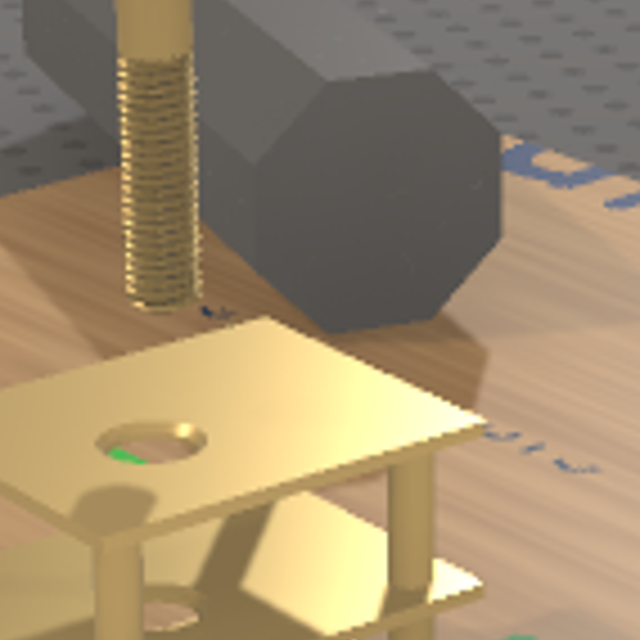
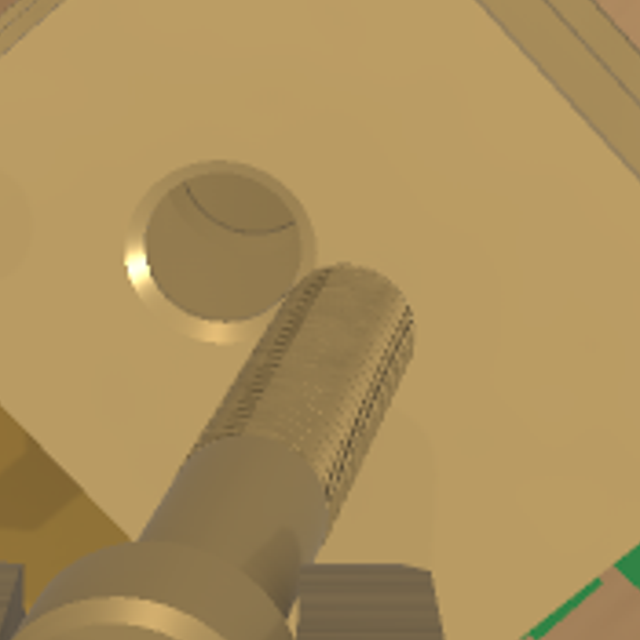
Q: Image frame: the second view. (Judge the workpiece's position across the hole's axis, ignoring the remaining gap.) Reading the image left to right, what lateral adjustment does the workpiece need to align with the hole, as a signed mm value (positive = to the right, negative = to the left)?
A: -8 mm
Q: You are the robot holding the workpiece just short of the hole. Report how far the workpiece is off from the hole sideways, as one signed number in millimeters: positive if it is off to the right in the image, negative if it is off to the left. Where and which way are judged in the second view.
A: +8 mm
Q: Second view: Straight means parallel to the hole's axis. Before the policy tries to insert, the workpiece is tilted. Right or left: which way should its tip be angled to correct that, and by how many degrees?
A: Left, 5 degrees
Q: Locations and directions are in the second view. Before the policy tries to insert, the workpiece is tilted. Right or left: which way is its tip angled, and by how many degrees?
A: Right, 5 degrees
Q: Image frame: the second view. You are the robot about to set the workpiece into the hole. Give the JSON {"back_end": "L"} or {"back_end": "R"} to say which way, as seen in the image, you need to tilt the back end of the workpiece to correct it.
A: {"back_end": "R"}
